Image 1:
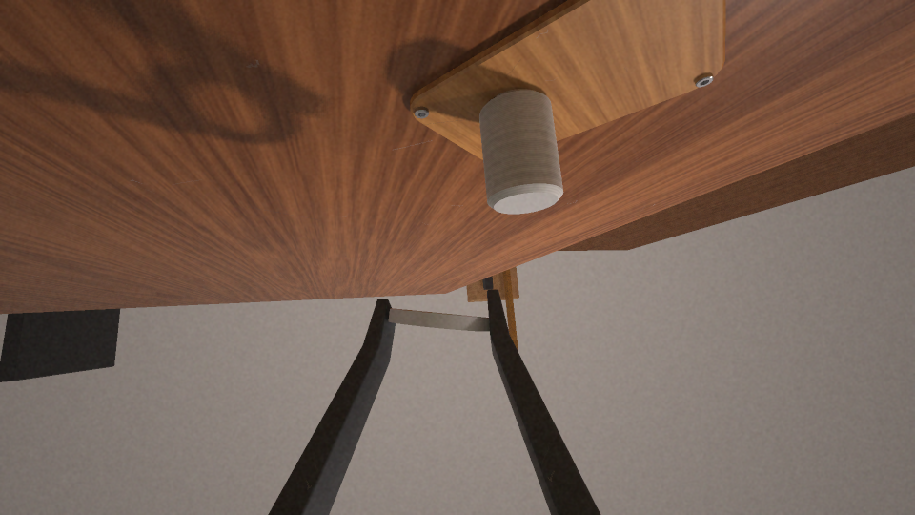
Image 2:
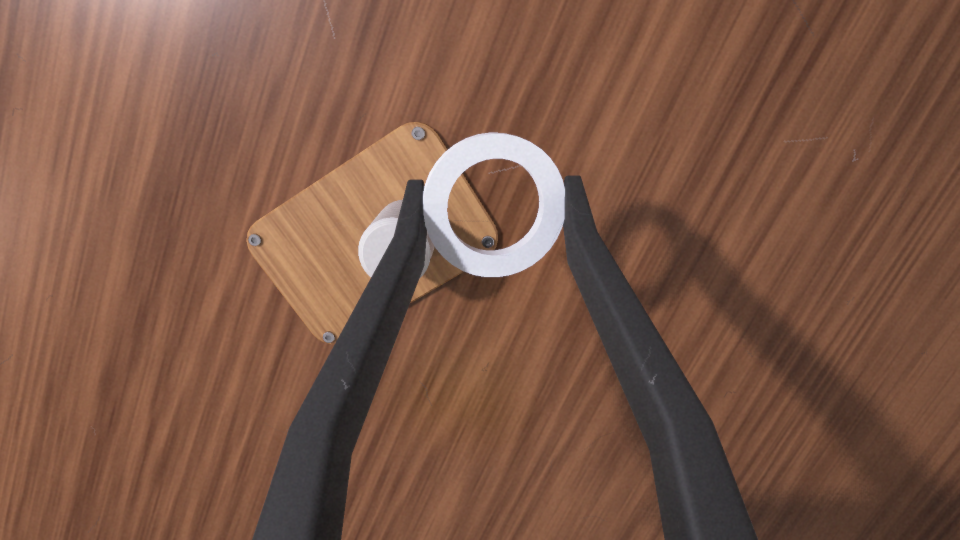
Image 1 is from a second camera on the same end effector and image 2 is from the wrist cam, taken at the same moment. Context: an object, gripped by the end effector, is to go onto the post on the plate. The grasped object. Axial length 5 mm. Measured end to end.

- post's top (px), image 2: (393, 254)
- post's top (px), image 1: (525, 204)
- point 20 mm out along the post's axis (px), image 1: (532, 267)
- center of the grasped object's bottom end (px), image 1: (440, 313)
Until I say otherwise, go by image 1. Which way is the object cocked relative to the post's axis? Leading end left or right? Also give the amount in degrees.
10° right
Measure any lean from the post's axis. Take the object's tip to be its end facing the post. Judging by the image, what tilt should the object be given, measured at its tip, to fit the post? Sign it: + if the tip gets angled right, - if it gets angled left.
-10°
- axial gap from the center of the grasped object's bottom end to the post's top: 31 mm
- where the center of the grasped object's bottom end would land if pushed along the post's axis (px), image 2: (492, 184)
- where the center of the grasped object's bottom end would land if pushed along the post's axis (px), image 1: (435, 231)
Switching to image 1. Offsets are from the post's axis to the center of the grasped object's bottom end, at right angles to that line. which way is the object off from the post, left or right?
left
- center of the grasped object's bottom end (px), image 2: (492, 204)
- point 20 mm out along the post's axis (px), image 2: (382, 274)
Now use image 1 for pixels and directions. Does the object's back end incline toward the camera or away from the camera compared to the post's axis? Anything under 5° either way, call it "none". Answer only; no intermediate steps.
none
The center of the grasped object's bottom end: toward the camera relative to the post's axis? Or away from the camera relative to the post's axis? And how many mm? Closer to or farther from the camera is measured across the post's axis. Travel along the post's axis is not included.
23 mm away
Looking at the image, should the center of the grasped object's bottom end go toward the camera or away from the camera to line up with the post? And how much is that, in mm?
23 mm toward
